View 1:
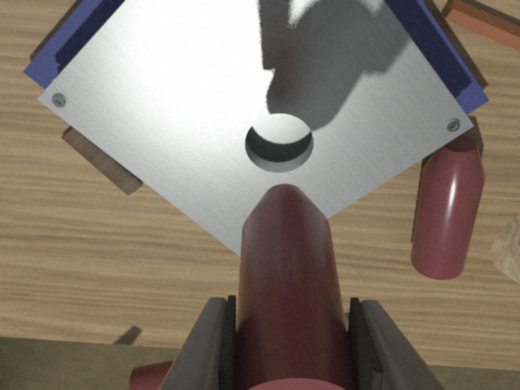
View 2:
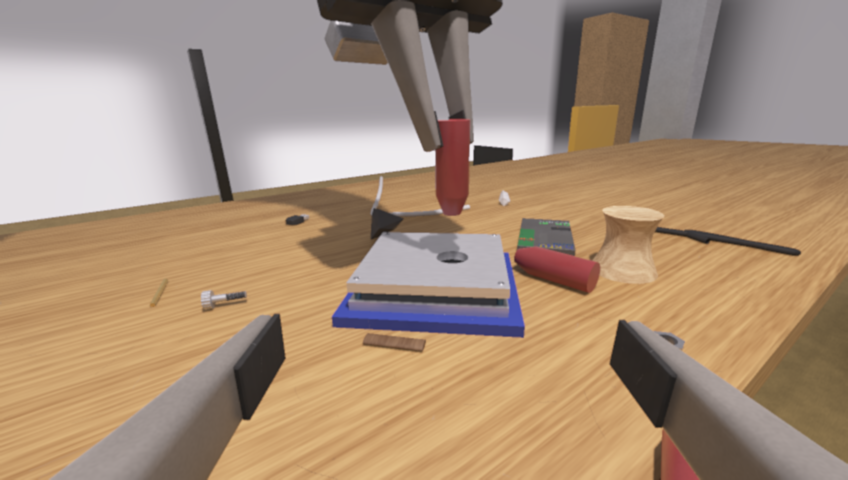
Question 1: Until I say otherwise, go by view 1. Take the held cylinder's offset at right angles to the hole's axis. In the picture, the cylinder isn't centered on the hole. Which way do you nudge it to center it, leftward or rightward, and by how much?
Leftward, 1 mm
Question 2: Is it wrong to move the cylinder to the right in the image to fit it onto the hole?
Yes
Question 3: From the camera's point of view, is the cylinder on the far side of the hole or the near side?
The near side
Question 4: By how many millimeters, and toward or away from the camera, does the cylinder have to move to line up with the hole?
1 mm away from the camera.
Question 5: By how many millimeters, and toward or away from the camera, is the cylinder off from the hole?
1 mm toward the camera.
